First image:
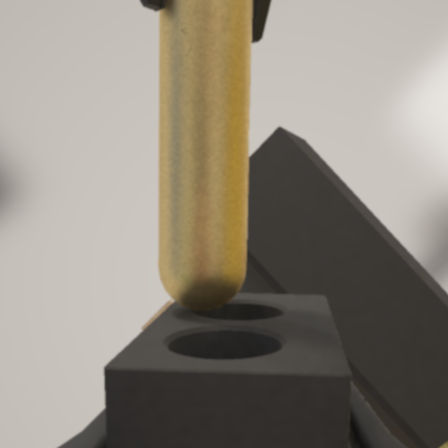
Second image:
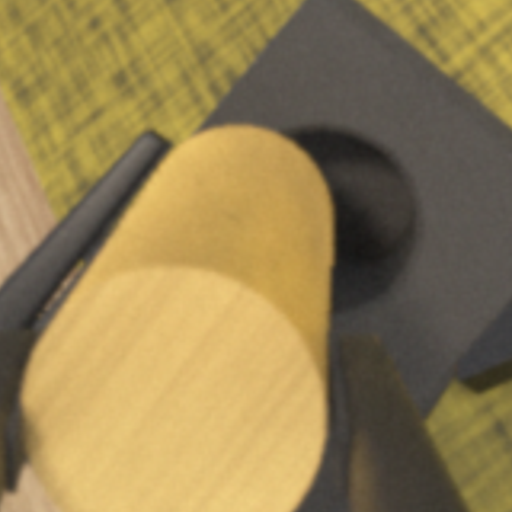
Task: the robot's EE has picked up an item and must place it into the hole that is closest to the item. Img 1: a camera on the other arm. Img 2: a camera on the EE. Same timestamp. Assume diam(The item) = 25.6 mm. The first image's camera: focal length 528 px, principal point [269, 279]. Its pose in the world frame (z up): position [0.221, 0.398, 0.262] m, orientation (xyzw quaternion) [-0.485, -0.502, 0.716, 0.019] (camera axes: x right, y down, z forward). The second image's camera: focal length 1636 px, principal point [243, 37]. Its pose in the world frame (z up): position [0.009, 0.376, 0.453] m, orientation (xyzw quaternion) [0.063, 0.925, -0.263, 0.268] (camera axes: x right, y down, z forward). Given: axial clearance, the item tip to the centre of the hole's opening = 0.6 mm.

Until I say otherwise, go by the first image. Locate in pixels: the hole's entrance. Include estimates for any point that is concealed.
[239, 308]
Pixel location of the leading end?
[202, 309]
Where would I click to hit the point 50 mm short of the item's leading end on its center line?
[204, 136]
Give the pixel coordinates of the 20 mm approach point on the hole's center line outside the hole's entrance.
[240, 243]
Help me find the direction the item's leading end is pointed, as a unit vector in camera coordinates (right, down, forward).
[-0.03, 0.99, 0.12]
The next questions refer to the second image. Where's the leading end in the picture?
[243, 202]
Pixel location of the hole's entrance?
[321, 224]
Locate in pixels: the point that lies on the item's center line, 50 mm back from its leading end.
[217, 282]
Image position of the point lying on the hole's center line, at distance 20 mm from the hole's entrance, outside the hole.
[314, 258]
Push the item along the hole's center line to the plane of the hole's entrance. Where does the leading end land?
[244, 201]
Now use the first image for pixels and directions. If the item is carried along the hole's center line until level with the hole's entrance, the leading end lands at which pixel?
[202, 311]
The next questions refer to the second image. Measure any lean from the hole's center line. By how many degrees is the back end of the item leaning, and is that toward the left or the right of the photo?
2°, toward the right.
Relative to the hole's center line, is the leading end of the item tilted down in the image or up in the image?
Down
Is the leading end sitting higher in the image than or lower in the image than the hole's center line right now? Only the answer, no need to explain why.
Higher
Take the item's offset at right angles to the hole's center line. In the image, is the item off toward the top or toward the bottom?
Top
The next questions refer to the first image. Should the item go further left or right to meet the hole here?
right
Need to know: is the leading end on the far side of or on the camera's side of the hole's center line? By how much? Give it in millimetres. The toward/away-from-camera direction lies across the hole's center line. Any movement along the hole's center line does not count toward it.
Camera's side, 3.2 mm
